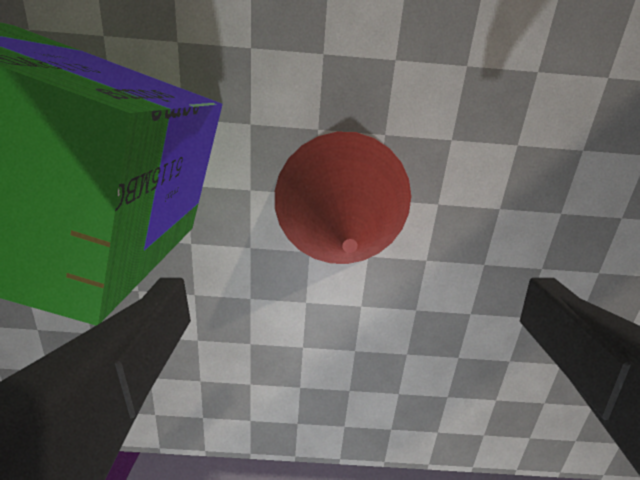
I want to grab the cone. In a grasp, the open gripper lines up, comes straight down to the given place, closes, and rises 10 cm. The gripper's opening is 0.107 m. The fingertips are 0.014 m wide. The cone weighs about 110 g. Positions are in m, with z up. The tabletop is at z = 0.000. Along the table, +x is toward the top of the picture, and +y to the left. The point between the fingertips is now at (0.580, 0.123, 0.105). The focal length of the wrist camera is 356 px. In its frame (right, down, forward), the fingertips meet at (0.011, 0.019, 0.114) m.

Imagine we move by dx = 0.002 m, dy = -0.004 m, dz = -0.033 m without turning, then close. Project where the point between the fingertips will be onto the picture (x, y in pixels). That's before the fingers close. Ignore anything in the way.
(358, 252)

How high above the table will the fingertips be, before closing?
0.072 m

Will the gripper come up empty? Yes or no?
Yes

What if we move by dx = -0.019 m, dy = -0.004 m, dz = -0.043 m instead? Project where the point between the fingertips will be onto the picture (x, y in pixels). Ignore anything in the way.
(355, 284)

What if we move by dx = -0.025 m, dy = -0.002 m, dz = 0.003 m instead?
(359, 369)

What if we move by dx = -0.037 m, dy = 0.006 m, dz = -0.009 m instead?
(333, 369)

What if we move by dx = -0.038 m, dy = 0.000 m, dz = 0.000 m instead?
(351, 390)
